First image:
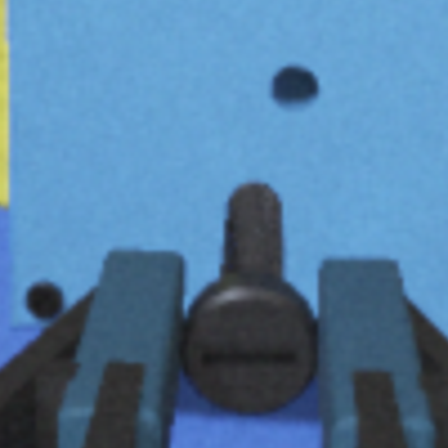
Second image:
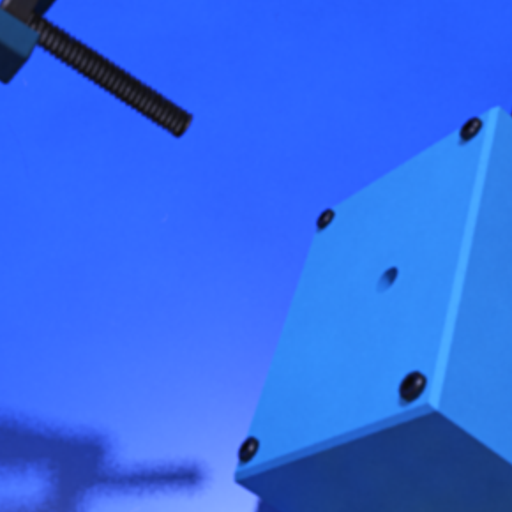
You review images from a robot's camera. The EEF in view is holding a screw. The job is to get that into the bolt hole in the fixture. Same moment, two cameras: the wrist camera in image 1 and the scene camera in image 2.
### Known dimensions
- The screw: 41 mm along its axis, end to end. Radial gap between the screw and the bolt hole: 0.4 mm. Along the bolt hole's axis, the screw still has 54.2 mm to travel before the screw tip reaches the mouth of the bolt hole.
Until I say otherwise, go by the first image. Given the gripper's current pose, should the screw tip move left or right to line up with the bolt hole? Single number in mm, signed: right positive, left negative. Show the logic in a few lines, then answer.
Tip at (254, 207), bolt hole at (294, 89)
Gap along the axis ≈ 54.2 mm
Pushed straight in, it lands at (294, 88)
Its miss has a component of 0.0 px right
Scale that way ≈ 7.31 px/mm
Offset = 0.0 / 7.31 = 0.0 mm
Answer: 0.0

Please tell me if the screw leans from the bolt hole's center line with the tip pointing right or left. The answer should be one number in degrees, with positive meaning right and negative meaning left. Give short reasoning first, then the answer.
Tip at (254, 207)
30 mm back along its center line: (250, 308)
If it were straight, that would be at (219, 309)
The difference has a component of 31.0 px right
At about 11.39 px/mm, that's 31.0 / 11.39 = 2.7 mm
Its rear end leans asin(2.7 / 30) = 5° that way, so its tip points left
Answer: -5
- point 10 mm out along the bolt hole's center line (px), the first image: (288, 106)
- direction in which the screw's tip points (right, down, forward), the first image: [0.00, -0.20, 0.98]
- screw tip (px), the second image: (185, 126)
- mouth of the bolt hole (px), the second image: (386, 280)
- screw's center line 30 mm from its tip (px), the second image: (52, 39)
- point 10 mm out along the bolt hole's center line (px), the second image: (351, 253)
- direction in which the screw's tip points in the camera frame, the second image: [0.79, 0.50, 0.37]
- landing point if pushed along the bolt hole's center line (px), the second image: (387, 279)
